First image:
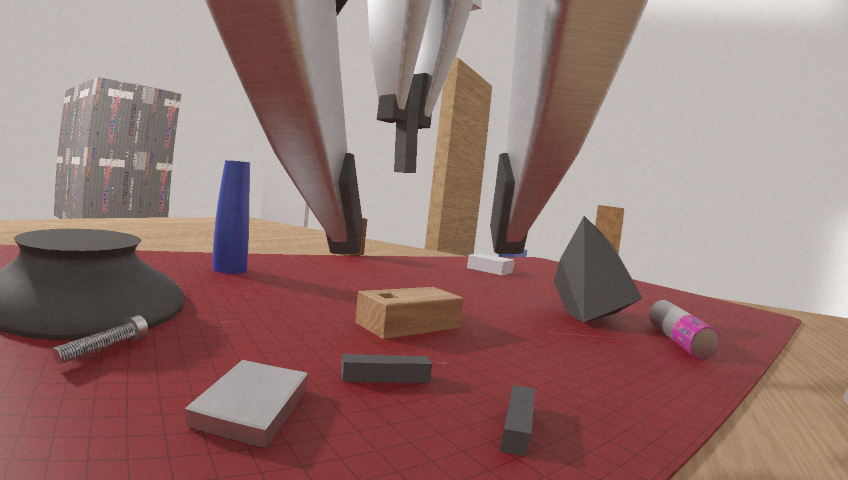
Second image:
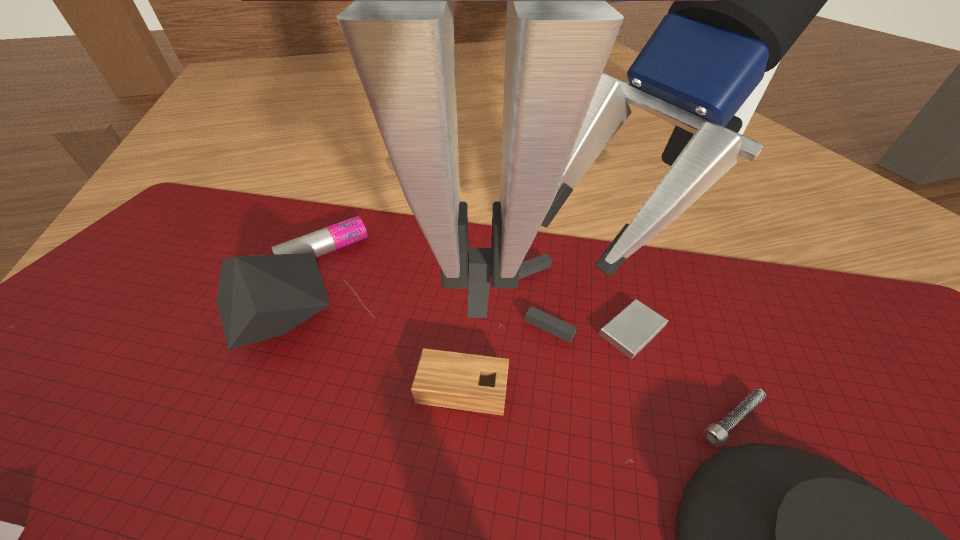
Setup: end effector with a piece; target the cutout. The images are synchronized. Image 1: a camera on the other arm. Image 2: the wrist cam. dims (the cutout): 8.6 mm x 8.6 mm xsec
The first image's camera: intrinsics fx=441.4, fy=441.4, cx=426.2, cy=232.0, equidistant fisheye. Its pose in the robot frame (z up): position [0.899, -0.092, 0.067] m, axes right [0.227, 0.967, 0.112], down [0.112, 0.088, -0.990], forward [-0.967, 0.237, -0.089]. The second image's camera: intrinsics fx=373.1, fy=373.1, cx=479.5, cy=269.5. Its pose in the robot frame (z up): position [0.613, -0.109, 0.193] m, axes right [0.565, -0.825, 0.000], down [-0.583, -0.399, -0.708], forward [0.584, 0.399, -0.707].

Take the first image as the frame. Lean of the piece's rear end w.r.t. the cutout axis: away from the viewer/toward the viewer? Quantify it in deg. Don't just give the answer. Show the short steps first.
If it were straight, the piece would be seen about 92° from end-on
It's seen about 93° from end-on
Its rear end leans 93 - 92 = 1° away from the viewer, so its bottom points toward the viewer
Answer: away, 1 degree
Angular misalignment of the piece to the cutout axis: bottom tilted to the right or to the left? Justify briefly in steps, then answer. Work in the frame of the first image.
Bottom at (404, 172)
20 mm back along its center line: (406, 131)
If it were straight, that would be at (409, 131)
The difference has a component of 2.9 px to the left
At about 2.08 px/mm, that's 2.9 / 2.08 = 1.4 mm
Its rear end leans asin(1.4 / 20) = 4° that way, so its bottom points to the right
Answer: right
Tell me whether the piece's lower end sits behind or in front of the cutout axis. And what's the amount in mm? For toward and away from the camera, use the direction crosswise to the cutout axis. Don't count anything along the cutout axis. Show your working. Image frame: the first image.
The first image: bottom at (404, 172), cutout at (388, 295)
The second image: bottom at (477, 310), cutout at (487, 378)
Let g be the gap along the axis, d the offset away from the first image's camera, and s the offset to the right in the first image
s ≈ 1.6 mm
In the first image it looks 58.8 mm out along the axis: 0.97 g + 0.24 d = 58.8
In the second image it looks 26.1 mm out along the axis: 0.48 g - 0.65 d + 0.59 s = 26.1
Solving: g = 59.4 mm, d = 5.1 mm
Answer: behind, 5.1 mm
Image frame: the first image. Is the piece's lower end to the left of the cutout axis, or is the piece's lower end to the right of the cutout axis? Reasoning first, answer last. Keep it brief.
Bottom at (404, 172), cutout at (388, 295)
Gap along the axis ≈ 59.3 mm
Pushed straight in, it lands at (392, 293)
Its miss has a component of 3.4 px to the right
Scale that way ≈ 2.06 px/mm
Offset = 3.4 / 2.06 = 1.7 mm
Answer: right
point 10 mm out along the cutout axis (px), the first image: (390, 275)
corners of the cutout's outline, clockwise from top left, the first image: (376, 293), (390, 292), (400, 297), (386, 298)
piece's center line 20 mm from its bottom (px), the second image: (479, 277)
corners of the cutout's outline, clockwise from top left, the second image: (480, 369), (496, 372), (494, 386), (477, 384)
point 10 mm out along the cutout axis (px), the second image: (487, 368)
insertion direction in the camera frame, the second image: [0.00, 0.71, 0.71]
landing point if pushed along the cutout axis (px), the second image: (477, 383)
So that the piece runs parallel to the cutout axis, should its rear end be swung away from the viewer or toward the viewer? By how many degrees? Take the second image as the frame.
away, 3 degrees
